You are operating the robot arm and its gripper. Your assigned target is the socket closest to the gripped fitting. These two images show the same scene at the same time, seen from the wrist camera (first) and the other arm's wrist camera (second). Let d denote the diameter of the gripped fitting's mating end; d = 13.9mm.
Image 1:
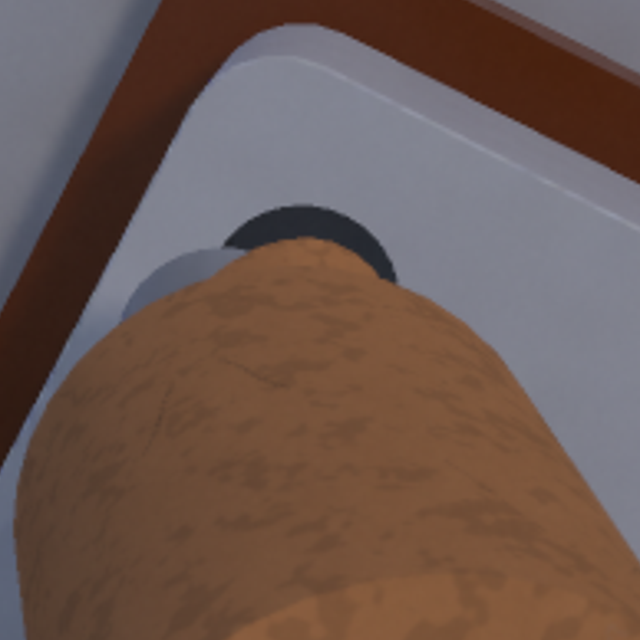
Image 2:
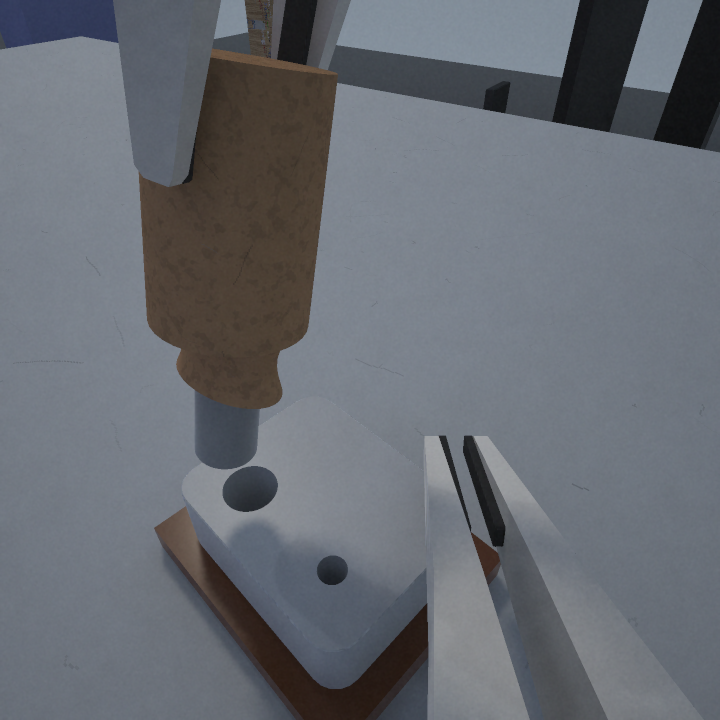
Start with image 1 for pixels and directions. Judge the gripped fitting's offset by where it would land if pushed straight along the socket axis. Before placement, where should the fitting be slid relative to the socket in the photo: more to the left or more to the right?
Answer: It should be slid more to the right.

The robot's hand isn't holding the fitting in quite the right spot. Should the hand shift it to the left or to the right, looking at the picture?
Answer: It should shift it to the right.

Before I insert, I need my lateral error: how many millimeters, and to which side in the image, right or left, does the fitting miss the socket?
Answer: 4.4 mm, left

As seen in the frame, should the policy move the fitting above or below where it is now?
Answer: Below

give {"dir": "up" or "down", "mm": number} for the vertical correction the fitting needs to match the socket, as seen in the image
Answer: {"dir": "down", "mm": 0.9}

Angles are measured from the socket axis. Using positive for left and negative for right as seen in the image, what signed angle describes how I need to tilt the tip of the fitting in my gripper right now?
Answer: -12°

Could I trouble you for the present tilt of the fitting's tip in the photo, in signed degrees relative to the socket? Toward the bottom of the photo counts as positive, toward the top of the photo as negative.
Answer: -5°

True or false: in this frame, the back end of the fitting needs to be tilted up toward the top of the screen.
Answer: True

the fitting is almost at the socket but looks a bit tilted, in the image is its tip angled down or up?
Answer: its tip is angled up.
